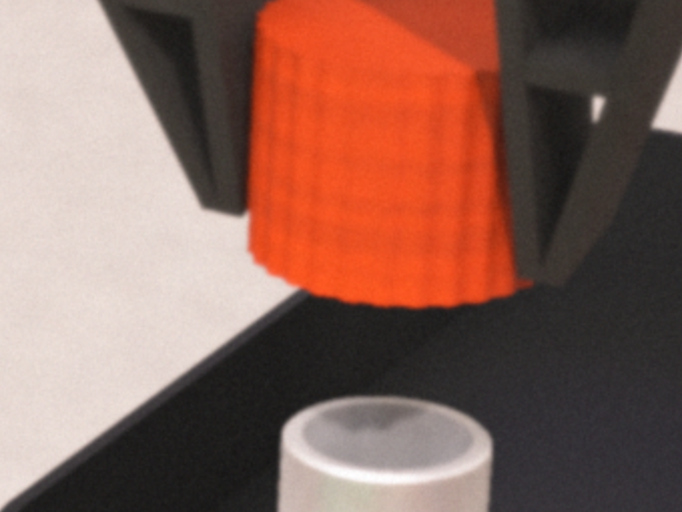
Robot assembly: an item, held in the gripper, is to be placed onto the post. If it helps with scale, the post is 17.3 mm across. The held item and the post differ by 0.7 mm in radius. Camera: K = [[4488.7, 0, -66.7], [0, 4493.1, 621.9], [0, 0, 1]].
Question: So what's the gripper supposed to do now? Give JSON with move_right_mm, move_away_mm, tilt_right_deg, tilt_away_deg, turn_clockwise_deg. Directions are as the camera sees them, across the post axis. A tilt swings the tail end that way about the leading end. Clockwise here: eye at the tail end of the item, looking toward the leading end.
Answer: {"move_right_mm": 0.0, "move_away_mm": 0.0, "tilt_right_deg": 0, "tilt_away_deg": 0, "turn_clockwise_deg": 0}
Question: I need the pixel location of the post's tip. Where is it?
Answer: (387, 435)
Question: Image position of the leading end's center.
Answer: (399, 251)
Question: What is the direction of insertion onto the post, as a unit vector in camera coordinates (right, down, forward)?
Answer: [-0.01, 0.90, 0.43]
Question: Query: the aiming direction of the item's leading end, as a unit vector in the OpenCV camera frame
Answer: [-0.01, 0.90, 0.43]
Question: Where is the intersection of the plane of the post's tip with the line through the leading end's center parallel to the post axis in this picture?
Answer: (387, 436)
